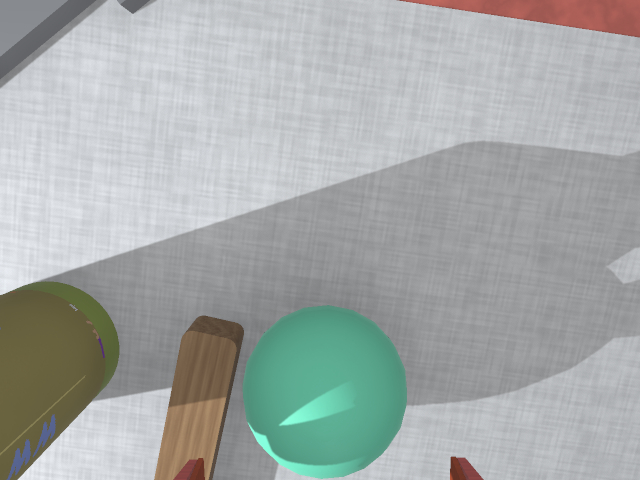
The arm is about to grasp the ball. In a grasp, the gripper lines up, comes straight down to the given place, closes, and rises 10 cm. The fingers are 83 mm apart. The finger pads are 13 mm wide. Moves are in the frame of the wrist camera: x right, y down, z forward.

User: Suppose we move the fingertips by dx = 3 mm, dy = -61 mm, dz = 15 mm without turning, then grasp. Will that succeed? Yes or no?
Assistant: No

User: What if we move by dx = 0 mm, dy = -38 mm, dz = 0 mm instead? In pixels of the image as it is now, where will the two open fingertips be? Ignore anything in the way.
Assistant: (204, 364) and (449, 362)

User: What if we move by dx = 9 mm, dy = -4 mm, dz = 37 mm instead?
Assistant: (247, 421) and (446, 419)

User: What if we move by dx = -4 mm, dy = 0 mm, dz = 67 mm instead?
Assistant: (230, 406) and (403, 405)

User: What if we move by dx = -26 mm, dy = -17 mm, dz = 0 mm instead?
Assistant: (129, 424) and (374, 422)

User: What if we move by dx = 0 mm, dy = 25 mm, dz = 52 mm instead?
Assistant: (232, 474) and (418, 472)

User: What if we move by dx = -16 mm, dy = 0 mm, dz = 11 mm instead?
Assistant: (168, 459) and (397, 457)

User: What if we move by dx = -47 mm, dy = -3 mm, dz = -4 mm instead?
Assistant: (61, 470) and (310, 468)
